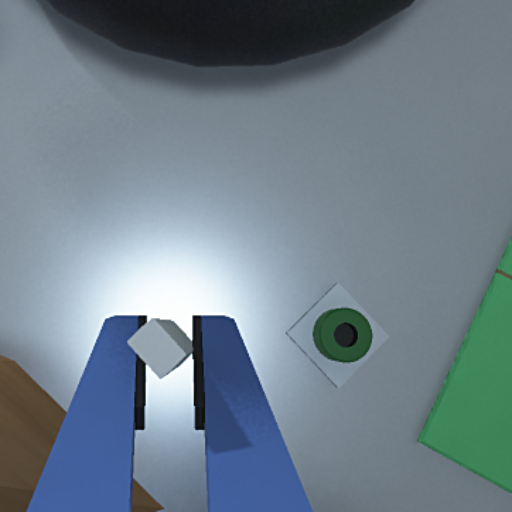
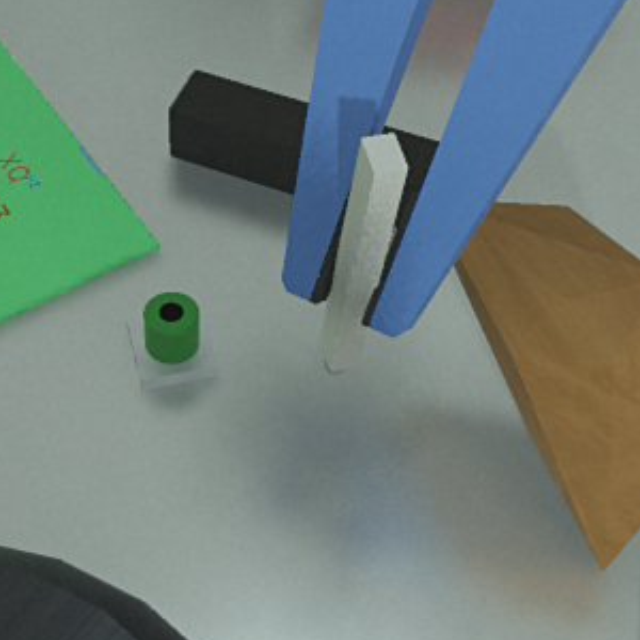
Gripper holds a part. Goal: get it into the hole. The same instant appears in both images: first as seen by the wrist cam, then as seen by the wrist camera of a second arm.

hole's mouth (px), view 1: (346, 335)
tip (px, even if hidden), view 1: (177, 342)
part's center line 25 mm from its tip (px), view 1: (169, 344)
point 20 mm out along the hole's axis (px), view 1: (365, 335)
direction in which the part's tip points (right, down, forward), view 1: [0.06, 0.23, 0.97]
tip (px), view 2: (334, 369)
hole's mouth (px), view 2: (171, 312)
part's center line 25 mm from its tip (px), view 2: (355, 278)
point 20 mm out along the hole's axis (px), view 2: (168, 237)
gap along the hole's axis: 2.6 mm
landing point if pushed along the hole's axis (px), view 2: (333, 378)
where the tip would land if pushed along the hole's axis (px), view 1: (177, 342)

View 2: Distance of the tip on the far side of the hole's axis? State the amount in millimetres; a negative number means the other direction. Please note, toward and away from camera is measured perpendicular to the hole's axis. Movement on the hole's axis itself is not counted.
-13.4

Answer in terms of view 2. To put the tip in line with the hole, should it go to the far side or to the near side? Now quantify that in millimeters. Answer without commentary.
13.4 mm to the far side

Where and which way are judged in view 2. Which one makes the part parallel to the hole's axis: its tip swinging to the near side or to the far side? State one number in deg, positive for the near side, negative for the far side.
+2

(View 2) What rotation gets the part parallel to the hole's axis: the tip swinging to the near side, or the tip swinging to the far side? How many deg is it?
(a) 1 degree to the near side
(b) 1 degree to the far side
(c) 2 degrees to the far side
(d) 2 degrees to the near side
d

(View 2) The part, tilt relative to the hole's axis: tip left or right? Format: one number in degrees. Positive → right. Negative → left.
-3

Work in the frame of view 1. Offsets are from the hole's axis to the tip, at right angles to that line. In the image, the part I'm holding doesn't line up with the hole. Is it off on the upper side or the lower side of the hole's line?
lower
